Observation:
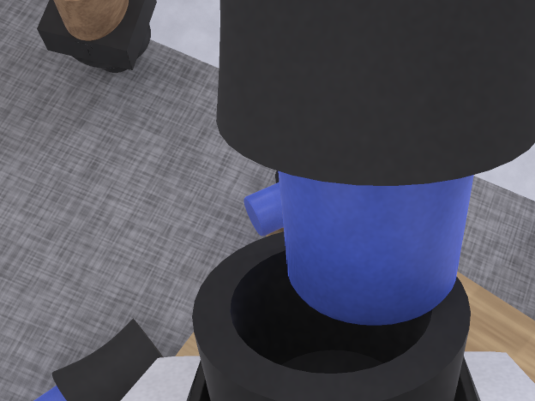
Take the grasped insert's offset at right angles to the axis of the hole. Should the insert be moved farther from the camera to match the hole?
No

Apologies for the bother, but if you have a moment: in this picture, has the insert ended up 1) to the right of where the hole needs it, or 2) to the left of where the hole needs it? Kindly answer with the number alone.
1

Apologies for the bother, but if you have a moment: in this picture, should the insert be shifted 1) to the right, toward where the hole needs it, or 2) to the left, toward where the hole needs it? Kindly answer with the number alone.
2

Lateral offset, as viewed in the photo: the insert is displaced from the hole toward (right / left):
Right
